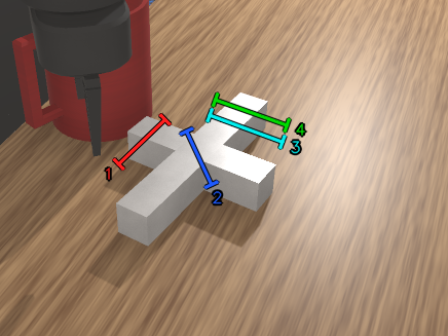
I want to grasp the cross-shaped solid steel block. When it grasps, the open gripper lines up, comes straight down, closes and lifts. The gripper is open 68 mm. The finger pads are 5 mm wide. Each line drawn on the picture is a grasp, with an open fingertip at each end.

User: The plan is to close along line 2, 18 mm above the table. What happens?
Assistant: It's held firmly, and lifts cleanly.
